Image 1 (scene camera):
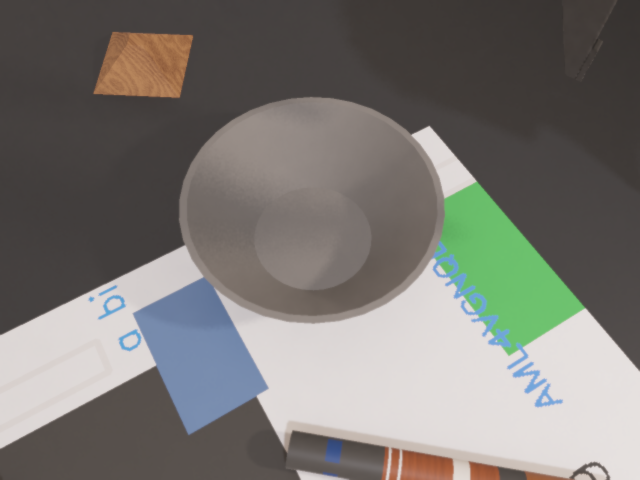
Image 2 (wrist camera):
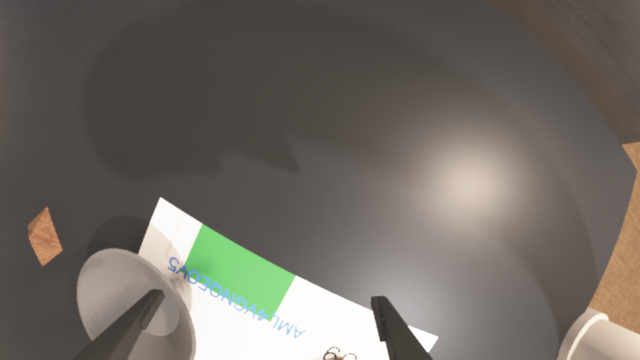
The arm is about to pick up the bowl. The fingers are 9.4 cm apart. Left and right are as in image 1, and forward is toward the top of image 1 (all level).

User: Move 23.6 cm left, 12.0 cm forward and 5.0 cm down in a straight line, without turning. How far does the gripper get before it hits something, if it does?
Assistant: All the way
